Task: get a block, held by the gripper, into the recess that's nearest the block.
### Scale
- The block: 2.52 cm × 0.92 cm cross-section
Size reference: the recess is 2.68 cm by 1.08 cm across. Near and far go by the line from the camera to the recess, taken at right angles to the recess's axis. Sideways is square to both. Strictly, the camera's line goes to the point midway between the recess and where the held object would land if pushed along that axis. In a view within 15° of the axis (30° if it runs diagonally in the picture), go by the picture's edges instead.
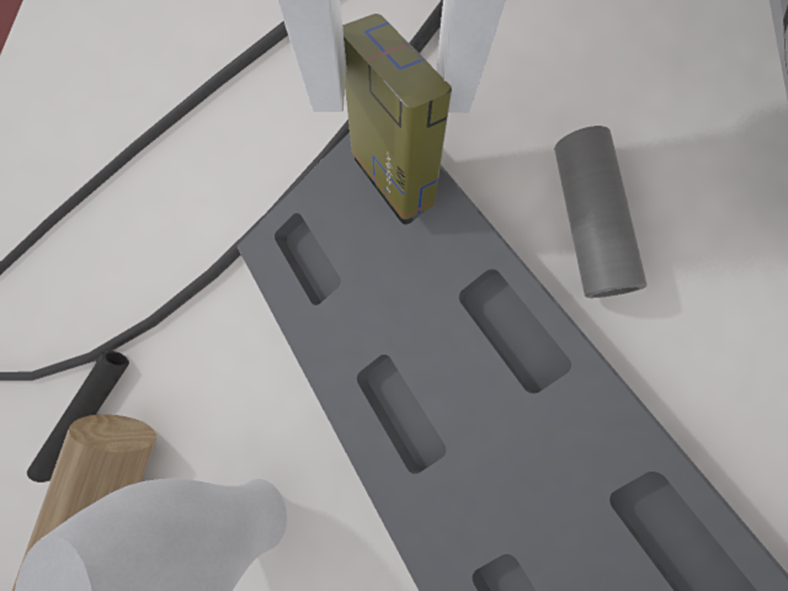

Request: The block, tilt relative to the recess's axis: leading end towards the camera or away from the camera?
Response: away
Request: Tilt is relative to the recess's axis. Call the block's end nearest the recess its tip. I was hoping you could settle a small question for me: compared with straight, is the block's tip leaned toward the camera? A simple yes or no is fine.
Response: No
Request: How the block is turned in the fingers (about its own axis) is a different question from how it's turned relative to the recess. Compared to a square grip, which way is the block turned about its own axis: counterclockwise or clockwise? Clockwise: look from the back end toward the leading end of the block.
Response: counterclockwise
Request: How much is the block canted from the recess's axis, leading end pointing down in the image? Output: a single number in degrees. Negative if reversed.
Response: +31
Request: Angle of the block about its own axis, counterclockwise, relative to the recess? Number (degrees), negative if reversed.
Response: 0
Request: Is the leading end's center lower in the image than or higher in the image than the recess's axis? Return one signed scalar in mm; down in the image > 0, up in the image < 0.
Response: 0
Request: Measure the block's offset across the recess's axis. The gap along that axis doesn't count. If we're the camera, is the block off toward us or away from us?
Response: toward us
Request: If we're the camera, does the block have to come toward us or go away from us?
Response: away from us
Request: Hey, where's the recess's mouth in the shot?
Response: (392, 175)
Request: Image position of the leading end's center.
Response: (391, 176)
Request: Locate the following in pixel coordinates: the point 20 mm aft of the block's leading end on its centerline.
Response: (392, 106)
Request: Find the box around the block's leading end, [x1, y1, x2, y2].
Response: [349, 136, 437, 221]
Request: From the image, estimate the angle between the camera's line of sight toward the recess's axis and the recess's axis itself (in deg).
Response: 34
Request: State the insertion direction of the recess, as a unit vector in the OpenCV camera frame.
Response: [0.43, 0.13, 0.89]
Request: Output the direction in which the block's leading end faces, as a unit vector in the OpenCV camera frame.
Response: [-0.01, 0.44, 0.90]
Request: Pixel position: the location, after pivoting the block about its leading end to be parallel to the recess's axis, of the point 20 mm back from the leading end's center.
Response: (348, 137)
